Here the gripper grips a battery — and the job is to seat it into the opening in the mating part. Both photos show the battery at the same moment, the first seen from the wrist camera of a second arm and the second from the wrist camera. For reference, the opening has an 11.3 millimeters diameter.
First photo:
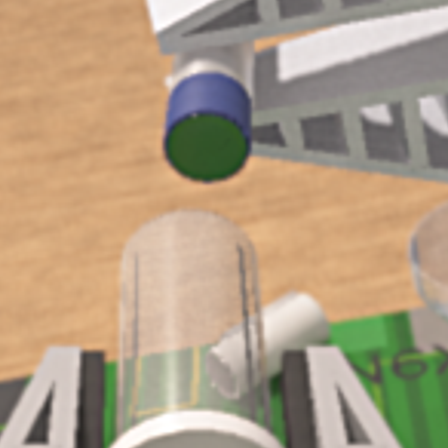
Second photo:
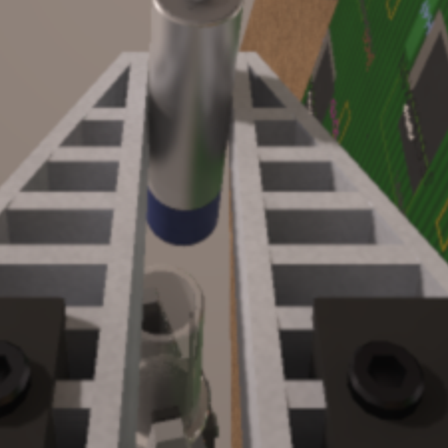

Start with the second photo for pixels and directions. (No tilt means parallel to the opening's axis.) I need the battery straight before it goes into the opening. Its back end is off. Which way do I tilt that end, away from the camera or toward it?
Away from the camera.
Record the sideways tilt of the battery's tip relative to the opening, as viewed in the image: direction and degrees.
Left, 2°
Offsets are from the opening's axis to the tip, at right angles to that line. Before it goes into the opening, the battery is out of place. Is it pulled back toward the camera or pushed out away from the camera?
Pulled back
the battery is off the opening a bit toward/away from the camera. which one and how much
toward, 2.0 mm
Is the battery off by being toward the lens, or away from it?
Toward the lens, 2.0 mm.
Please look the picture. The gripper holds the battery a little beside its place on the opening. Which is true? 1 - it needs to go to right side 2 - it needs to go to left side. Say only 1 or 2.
2
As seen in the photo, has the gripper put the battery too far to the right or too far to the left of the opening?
It has put it too far to the right.
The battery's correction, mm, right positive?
-3.2 mm
